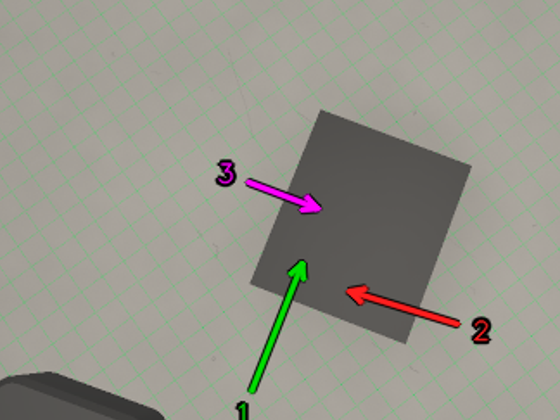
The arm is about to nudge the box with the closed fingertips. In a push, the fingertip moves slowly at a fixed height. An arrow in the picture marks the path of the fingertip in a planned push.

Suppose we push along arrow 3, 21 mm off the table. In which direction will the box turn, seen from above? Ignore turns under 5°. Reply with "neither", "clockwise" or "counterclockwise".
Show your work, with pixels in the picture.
The push goes from (248, 182) to (317, 208).
In the picture, it goes mostly right.
The center of mass is at (363, 227).
The push's line passes through the center of mass.
Pushing right, through the center of mass, slides it with almost no turn.
Answer: neither
